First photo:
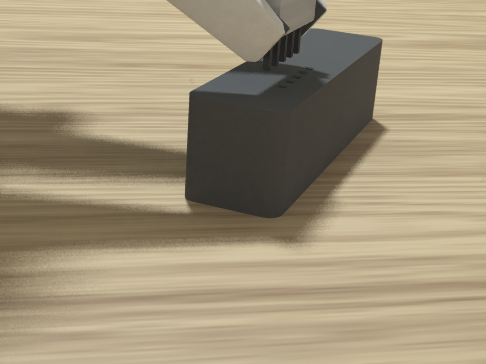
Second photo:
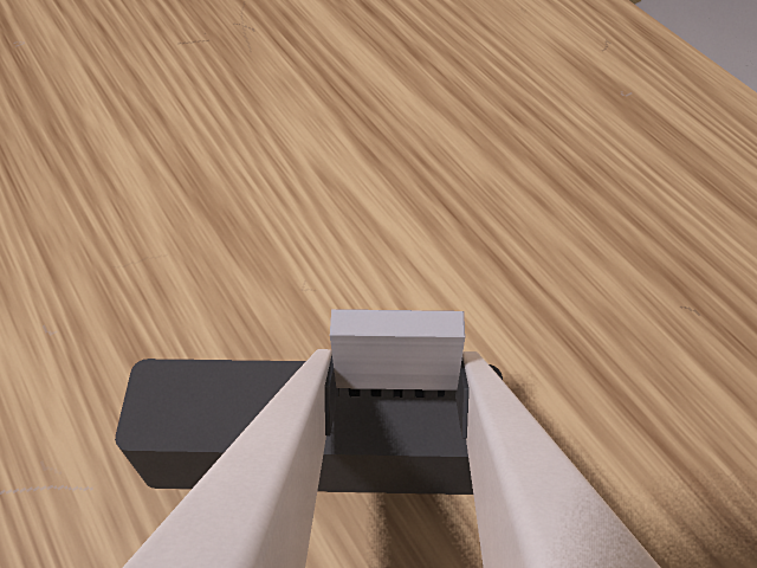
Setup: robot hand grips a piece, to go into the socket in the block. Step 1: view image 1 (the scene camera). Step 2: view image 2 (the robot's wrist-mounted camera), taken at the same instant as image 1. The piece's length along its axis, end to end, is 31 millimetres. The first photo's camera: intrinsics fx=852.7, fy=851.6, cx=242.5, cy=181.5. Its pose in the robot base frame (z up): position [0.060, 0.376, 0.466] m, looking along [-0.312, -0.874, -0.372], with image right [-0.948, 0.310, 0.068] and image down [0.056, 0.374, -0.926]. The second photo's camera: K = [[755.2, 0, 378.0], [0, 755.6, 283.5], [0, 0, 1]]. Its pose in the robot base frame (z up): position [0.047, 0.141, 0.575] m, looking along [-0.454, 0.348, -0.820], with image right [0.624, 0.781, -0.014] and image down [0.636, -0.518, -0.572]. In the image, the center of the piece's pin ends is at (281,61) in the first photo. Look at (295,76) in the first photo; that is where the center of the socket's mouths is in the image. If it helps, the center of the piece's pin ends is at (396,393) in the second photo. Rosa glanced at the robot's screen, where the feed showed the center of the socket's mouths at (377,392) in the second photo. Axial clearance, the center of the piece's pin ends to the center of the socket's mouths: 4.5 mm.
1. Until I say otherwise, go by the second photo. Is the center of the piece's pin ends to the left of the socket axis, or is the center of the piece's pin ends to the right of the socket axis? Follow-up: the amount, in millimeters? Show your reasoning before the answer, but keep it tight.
Bottom at (396,393), socket at (377,392)
Gap along the axis ≈ 4.5 mm
Pushed straight in, it lands at (396,402)
Its miss has a component of 19.1 px to the right
Scale that way ≈ 4.24 px/mm
Offset = 19.1 / 4.24 = 4.5 mm
=> right, 4.5 mm
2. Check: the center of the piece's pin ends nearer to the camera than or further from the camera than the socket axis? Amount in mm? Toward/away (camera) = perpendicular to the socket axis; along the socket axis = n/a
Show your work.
The second photo: bottom at (396,393), socket at (377,392)
The first photo: bottom at (281,61), socket at (295,76)
Let g be the gap along the axis, d the offset away from the second photo's camera, and s the offset to the right in the second photo
s ≈ 4.5 mm
In the second photo it looks -0.3 mm out along the axis: 0.45 g + 0.89 d - 0.02 s = -0.3
In the first photo it looks 3.4 mm out along the axis: 0.97 g - 0.07 d - 0.24 s = 3.4
Solving: g = 4.4 mm, d = -2.5 mm
=> nearer, 2.5 mm
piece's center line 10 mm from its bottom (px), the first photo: (285,18)
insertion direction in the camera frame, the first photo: [-0.07, 0.93, 0.37]
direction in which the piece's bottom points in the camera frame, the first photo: [-0.07, 0.93, 0.37]
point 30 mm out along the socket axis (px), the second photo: (375,325)
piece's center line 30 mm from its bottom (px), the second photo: (397,324)
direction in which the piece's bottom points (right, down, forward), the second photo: [0.01, 0.57, 0.82]
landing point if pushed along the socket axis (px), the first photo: (280,79)
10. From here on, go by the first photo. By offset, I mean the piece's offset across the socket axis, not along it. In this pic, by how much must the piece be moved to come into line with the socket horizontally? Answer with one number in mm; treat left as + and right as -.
-3.7 mm
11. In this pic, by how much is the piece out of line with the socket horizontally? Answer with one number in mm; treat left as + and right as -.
+3.7 mm
